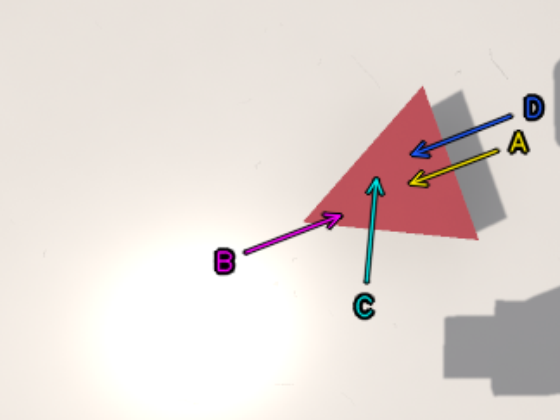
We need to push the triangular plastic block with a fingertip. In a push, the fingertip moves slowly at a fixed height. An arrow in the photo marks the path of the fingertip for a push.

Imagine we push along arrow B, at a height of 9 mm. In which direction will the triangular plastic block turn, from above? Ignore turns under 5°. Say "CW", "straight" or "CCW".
straight
